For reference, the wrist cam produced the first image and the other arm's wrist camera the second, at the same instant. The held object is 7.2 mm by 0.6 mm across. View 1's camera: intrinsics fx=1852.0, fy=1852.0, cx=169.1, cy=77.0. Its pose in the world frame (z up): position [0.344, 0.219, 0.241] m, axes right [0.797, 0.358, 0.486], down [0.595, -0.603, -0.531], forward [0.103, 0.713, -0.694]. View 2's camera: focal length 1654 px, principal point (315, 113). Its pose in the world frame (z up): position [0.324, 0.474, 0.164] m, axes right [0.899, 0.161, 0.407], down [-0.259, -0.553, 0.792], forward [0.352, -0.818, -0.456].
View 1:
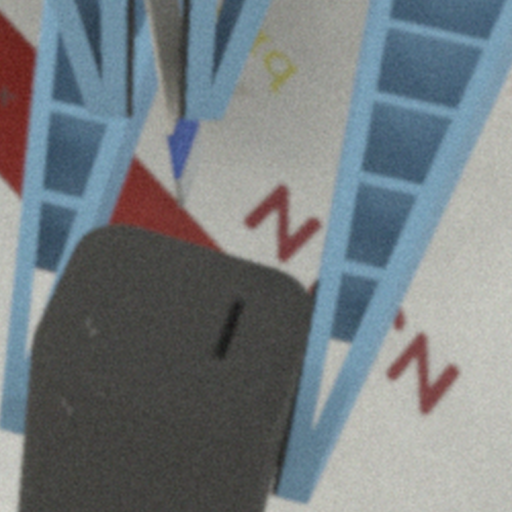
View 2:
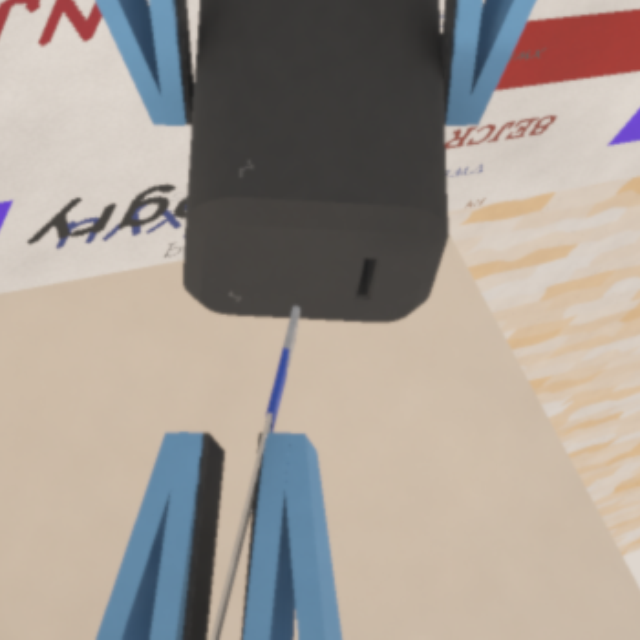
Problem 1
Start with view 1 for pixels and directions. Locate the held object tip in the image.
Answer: (191, 180)
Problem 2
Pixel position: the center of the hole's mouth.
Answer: (229, 327)
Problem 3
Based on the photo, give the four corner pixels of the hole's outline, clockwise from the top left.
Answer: (234, 297), (245, 301), (224, 358), (213, 355)
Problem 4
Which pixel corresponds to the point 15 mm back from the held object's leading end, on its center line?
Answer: (173, 69)
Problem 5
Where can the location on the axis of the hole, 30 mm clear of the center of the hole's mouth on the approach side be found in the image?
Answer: (273, 104)
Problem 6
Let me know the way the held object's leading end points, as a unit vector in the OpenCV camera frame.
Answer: [0.12, 0.72, 0.69]
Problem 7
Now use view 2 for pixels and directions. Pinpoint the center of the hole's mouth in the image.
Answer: (366, 279)
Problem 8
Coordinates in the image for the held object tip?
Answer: (294, 322)
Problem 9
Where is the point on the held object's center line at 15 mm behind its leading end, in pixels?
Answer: (254, 482)
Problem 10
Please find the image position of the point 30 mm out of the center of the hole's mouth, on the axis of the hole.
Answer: (369, 584)
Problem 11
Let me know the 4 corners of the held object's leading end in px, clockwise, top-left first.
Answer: (293, 305), (300, 307), (296, 338), (289, 336)
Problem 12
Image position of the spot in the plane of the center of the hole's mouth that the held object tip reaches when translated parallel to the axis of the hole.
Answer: (296, 231)
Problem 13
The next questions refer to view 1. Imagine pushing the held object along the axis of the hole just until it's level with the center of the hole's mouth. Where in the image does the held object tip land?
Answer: (181, 244)
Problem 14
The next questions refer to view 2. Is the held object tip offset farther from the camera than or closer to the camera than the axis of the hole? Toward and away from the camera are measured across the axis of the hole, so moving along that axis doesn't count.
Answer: Closer
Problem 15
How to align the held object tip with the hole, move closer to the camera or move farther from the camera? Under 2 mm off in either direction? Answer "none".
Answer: Farther
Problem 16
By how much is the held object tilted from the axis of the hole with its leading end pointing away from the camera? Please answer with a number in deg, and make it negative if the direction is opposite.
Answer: -4
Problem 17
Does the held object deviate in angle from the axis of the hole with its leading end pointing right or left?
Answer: Right
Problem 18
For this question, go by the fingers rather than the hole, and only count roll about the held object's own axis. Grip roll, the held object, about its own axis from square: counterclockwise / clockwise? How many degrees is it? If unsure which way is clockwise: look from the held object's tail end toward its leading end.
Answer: 15° clockwise
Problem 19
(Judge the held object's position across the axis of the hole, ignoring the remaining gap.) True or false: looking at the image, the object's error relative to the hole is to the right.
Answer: False
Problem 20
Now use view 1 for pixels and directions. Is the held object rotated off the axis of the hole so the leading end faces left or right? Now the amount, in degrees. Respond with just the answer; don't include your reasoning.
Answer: 12° right
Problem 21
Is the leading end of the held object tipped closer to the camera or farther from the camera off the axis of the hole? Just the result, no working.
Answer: Farther
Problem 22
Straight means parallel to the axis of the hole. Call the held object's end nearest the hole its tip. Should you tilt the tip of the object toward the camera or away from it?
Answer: toward
